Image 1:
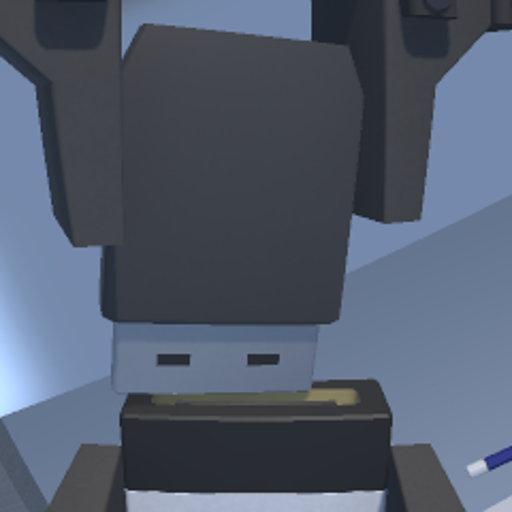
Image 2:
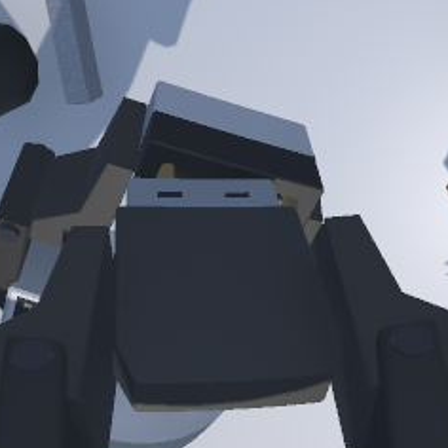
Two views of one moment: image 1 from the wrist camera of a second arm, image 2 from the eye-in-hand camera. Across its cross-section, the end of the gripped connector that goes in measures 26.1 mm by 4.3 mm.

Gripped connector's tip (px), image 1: (212, 387)
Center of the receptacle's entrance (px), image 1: (256, 397)
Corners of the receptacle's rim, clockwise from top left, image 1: (155, 388), (356, 388), (361, 404), (150, 404)
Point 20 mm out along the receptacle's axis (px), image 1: (256, 248)
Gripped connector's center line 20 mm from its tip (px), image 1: (225, 238)
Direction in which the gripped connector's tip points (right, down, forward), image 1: [-0.09, 0.99, 0.08]
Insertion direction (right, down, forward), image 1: [0.00, 1.00, 0.08]
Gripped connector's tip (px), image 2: (200, 187)
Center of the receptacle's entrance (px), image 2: (228, 192)
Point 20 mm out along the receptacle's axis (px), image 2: (234, 266)
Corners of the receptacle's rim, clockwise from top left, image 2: (162, 161), (301, 199), (290, 219), (154, 182)
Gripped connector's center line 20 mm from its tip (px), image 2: (212, 265)
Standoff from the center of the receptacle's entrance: 1 mm
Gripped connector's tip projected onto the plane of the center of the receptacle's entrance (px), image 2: (200, 183)
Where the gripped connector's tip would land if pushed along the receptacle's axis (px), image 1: (212, 397)
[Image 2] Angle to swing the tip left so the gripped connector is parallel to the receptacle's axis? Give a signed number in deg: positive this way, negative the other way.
-4.9
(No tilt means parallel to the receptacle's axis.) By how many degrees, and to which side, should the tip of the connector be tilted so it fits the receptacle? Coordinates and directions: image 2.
4.9° to the right
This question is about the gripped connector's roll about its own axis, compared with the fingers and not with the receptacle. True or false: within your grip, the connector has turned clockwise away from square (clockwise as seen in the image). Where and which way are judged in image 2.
True
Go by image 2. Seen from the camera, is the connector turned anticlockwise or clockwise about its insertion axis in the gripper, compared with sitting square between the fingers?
Clockwise
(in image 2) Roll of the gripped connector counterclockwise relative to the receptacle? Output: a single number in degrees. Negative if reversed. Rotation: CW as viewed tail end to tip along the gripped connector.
15.1
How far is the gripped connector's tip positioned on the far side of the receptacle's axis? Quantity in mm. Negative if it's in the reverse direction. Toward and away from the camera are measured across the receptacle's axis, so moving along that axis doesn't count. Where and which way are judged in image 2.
-2
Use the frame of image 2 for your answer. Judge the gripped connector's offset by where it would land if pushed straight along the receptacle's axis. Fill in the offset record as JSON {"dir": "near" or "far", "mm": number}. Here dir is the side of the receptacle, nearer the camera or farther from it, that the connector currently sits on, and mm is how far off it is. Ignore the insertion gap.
{"dir": "near", "mm": 2}
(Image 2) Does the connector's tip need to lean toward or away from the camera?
It needs to lean away from the camera.
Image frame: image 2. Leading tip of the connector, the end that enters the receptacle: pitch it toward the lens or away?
Away
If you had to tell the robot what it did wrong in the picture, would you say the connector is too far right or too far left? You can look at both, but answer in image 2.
I'd say it's too far left.
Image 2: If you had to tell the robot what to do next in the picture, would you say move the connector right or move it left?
I'd say move it right.
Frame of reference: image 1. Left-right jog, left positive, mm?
-6 mm
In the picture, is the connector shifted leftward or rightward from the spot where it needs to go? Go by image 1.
It's shifted leftward.
